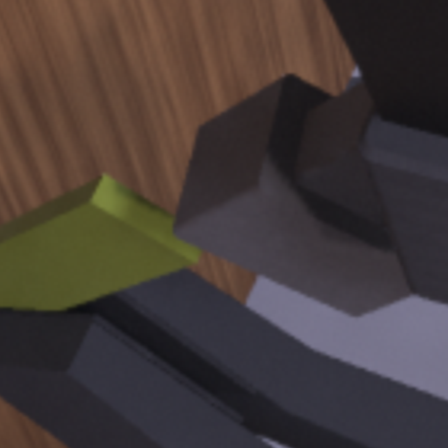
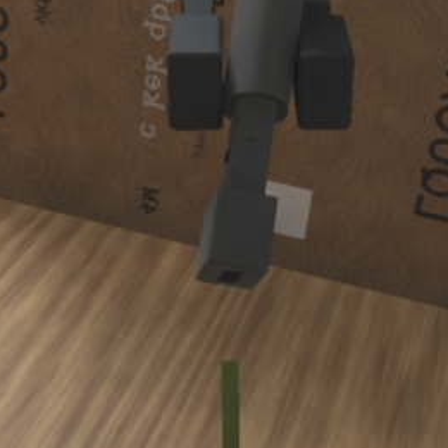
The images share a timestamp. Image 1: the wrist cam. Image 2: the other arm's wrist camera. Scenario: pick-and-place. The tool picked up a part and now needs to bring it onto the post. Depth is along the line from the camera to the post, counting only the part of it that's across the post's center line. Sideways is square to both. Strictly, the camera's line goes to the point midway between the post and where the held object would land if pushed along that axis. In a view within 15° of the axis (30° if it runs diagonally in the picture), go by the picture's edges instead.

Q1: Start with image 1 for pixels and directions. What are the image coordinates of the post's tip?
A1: [151, 219]
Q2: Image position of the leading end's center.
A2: [280, 224]
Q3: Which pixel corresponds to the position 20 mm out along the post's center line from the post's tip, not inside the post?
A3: [273, 168]
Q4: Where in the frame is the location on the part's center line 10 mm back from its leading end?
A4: [361, 184]
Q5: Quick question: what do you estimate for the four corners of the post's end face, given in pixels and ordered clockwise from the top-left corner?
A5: [104, 173], [209, 236], [196, 263], [90, 201]
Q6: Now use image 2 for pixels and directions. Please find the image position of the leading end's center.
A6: [230, 277]
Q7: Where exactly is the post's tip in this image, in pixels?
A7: [230, 366]
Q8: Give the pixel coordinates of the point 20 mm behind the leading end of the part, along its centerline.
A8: [248, 148]
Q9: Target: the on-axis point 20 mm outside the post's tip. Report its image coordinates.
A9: [229, 235]
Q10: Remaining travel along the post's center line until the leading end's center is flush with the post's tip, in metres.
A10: 0.012 m
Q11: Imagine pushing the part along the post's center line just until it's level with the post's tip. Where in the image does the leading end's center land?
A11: [230, 361]
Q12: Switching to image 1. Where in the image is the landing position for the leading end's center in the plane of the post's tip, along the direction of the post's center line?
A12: [205, 250]
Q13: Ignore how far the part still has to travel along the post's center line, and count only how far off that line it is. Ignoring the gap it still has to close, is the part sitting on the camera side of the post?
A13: No
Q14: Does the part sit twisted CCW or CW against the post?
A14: It sits twisted 8° CCW.
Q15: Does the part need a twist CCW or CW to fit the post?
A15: It needs an 8° twist CW.
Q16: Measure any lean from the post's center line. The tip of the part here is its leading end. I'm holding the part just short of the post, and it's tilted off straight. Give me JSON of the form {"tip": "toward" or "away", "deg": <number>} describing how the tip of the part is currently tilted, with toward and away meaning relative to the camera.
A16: {"tip": "toward", "deg": 8}
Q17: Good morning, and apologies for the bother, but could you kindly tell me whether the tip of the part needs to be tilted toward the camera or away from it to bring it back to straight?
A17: Away
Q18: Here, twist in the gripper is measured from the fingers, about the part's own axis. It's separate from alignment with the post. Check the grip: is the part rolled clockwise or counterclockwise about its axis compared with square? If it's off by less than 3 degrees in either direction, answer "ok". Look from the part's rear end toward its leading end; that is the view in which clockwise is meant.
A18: counterclockwise
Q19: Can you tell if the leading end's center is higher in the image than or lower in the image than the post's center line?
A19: lower
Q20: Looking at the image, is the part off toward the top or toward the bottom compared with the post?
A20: It's off toward the bottom of the image.
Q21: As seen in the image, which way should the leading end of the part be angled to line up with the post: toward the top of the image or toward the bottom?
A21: top
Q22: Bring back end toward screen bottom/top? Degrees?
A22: Toward screen bottom, 4°
